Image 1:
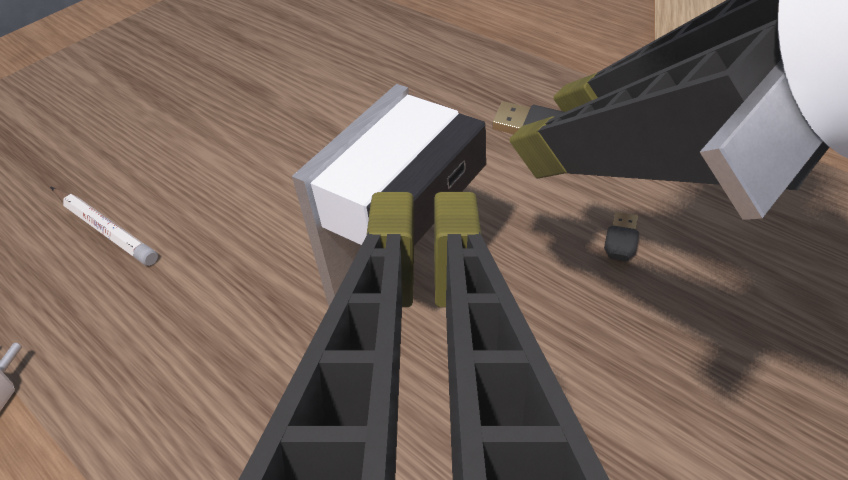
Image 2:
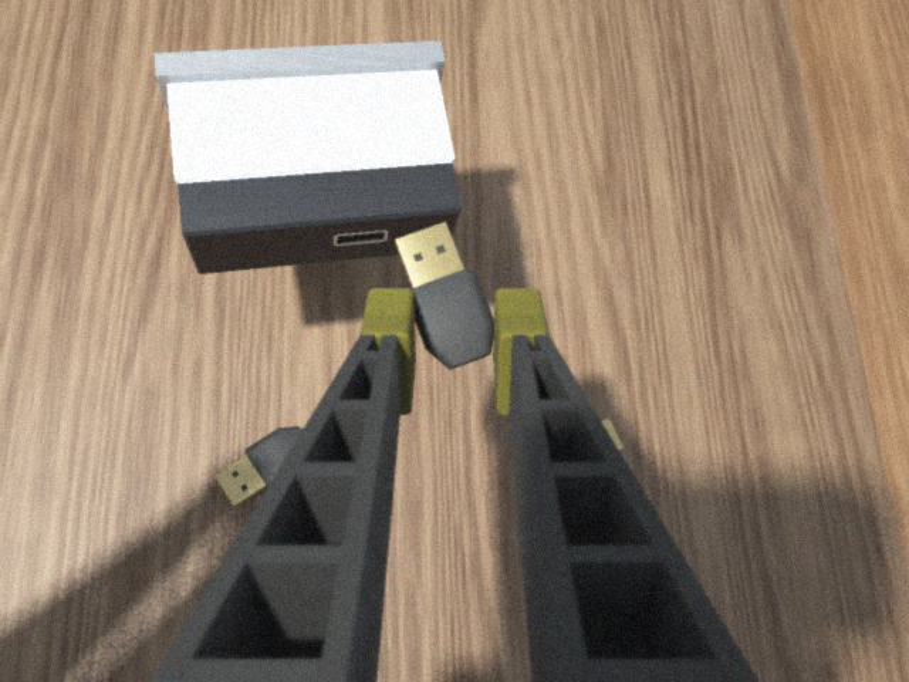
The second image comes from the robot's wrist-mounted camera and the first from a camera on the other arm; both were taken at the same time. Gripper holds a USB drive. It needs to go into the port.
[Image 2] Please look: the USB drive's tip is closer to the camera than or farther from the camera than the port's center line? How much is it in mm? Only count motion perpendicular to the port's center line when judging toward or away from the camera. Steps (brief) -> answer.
Image 2: leading end at [420, 233], port at [360, 238]
Image 1: leading end at [497, 114], port at [456, 174]
Let g be the gap along the axis, d the offset away from image 2's camera, and s the offset to the right in image 2
s ≈ 14.4 mm
In image 2 it looks 0.8 mm out along the axis: 0.9 g + 0.43 d - 0.02 s = 0.8
In image 1 it looks -27.7 mm across the axis (down is positive): 0.58 d - 0.82 s = -27.7
Solving: g = 14.3 mm, d = -27.4 mm
So: Closer, 27.4 mm
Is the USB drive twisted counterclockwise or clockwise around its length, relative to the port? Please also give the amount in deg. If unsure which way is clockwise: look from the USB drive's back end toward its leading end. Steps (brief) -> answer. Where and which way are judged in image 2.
Across its leading end, its midline runs from [395, 242] to [445, 224]
Matched to the port, that would run from [395, 240] to [445, 226]
So it's rolled about 8° counterclockwise
So: Counterclockwise, 8°
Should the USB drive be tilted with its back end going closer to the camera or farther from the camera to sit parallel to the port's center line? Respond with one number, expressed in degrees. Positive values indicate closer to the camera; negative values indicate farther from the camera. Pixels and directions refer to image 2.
6
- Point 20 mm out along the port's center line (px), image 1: [497, 189]
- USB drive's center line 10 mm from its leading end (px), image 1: [521, 120]
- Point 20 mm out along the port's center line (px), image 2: [371, 308]
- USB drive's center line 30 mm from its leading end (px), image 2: [468, 356]
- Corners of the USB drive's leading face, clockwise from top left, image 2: [394, 239], [445, 221], [445, 228], [395, 245]
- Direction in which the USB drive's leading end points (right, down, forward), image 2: [-0.36, -0.92, 0.16]
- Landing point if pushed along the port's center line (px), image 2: [410, 178]
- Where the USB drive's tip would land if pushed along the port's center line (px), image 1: [466, 105]
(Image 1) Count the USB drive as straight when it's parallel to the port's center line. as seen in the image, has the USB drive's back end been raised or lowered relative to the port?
it's been raised.
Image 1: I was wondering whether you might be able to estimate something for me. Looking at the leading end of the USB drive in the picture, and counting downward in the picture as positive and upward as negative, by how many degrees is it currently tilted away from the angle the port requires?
+5°
